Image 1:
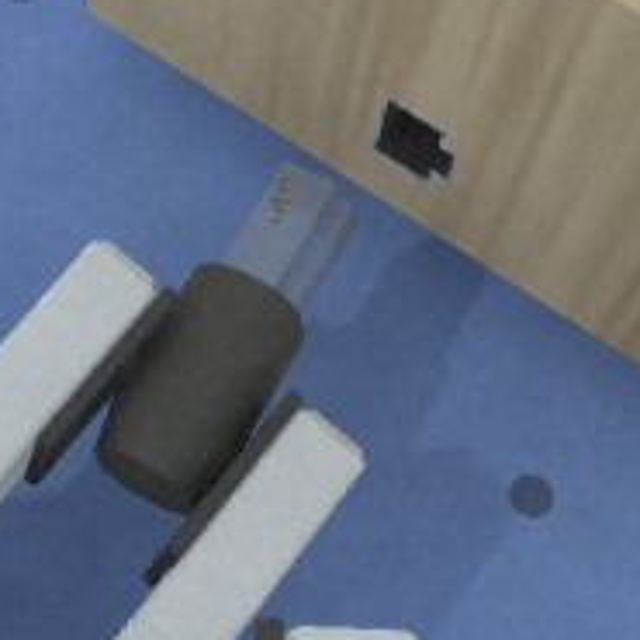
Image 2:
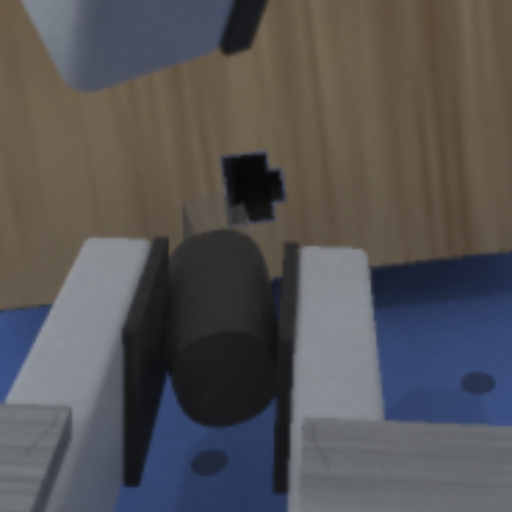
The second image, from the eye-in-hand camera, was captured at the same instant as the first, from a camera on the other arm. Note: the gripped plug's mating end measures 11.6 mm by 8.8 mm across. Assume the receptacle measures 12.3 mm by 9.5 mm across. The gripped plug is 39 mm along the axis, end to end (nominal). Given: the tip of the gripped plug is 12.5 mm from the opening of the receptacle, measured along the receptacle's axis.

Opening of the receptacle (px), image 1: (408, 140)
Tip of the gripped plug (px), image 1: (313, 196)
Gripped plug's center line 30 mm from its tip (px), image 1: (183, 413)
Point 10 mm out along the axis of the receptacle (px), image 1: (362, 203)
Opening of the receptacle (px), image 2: (248, 188)
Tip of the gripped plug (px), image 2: (214, 227)
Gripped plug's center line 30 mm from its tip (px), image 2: (221, 337)
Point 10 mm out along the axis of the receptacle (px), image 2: (246, 215)
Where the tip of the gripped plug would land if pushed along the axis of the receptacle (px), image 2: (219, 192)
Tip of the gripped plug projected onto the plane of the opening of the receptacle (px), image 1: (372, 118)
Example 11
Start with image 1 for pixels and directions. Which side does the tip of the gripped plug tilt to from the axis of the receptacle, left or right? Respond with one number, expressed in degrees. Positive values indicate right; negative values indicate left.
-5.5
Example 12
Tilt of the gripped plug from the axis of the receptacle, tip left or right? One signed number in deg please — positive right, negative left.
-5.5
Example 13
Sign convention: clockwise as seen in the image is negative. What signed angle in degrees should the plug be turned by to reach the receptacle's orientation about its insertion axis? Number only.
-9.3
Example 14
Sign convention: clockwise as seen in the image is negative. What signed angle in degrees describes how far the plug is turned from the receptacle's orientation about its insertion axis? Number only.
9.3
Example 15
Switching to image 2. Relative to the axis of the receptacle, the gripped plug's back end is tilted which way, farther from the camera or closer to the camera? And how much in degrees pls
Closer, 1.0 degrees
